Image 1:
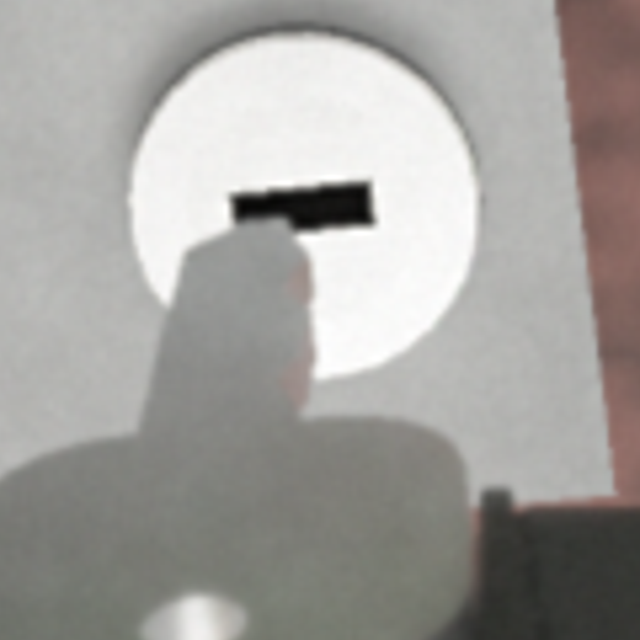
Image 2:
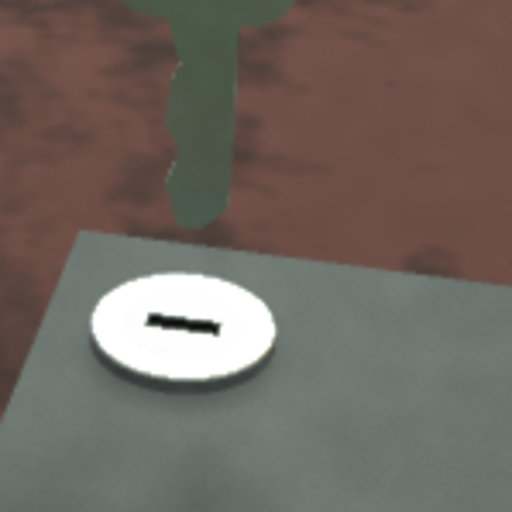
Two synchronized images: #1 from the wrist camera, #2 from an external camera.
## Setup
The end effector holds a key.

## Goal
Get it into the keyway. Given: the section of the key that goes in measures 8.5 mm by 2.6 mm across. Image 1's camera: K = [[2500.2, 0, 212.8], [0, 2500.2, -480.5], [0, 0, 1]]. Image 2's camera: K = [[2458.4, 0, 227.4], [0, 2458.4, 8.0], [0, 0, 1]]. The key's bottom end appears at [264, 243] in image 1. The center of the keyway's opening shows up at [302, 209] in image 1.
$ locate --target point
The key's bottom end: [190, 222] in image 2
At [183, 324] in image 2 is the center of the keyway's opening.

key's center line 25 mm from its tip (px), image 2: [201, 28]
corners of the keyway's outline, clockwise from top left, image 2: [148, 311], [223, 322], [218, 337], [143, 326]
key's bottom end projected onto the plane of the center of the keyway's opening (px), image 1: [280, 141]
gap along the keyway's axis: 17.0 mm

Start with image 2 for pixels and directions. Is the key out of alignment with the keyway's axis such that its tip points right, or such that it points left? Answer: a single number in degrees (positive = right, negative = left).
0

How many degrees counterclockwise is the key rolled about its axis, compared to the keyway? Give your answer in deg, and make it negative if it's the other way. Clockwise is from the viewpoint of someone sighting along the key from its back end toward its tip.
0
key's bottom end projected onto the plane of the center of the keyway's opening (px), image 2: [183, 346]
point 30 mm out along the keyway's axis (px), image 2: [195, 104]

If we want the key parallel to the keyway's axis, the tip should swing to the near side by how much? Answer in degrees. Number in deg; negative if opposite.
0
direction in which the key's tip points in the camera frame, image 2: [-0.05, 0.89, 0.45]
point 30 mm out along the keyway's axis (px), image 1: [277, 423]
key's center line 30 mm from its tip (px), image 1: [225, 500]
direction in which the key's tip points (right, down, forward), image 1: [0.08, -0.09, 0.99]

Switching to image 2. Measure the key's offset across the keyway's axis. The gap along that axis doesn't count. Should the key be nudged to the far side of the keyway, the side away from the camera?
Yes

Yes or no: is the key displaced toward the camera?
Yes
